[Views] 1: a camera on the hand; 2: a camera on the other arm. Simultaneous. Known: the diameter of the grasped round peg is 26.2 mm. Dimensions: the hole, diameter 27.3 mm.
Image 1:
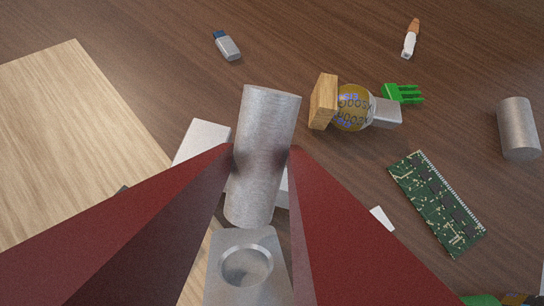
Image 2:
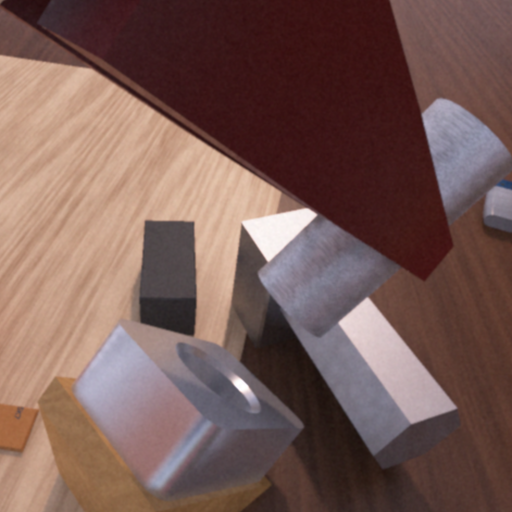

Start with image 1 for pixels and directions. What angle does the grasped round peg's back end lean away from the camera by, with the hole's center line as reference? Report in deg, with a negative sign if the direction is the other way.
-2

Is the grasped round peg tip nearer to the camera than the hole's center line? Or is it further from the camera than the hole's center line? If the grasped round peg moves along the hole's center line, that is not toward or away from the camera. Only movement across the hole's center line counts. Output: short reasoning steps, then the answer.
Image 1: tip at (248, 213), hole at (245, 263)
Image 2: tip at (290, 303), hole at (218, 376)
Let g be the gap along the axis, d the offset away from image 1's camera, and s the offset to the right in image 1
s ≈ 1.9 mm
In image 1 it looks 24.0 mm out along the axis: 0.71 g + 0.7 d - 0.01 s = 24.0
In image 2 it looks 29.4 mm out along the axis: 0.97 g + 0.23 d - 0.11 s = 29.4
Solving: g = 29.5 mm, d = 4.4 mm
So: further

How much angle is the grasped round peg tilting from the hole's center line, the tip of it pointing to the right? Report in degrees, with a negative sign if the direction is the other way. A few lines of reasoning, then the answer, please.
Tip at (248, 213)
50 mm back along its center line: (266, 122)
If it were straight, that would be at (246, 120)
The difference has a component of 20.5 px to the right
At about 2.16 px/mm, that's 20.5 / 2.16 = 9.5 mm
Its back end leans asin(9.5 / 50) = 11° that way, so its tip points to the left
So: -11

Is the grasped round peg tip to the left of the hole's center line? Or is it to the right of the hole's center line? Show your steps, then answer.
Tip at (248, 213), hole at (245, 263)
Gap along the axis ≈ 29.7 mm
Pushed straight in, it lands at (248, 257)
Its miss has a component of 3.3 px to the right
Scale that way ≈ 1.77 px/mm
Offset = 3.3 / 1.77 = 1.9 mm
So: right
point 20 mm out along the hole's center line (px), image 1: (245, 233)
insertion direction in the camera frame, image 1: [-0.02, 0.95, 0.32]
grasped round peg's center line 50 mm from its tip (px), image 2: (428, 176)
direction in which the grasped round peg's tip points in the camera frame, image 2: [-0.68, 0.68, 0.28]
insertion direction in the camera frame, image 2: [-0.59, 0.79, 0.16]
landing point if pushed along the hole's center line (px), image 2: (228, 381)

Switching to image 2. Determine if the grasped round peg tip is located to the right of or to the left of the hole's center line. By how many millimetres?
right, 3.5 mm

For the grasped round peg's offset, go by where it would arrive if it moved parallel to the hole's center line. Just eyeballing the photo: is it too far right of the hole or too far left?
It's too far right.

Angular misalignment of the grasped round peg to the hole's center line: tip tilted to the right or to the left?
left
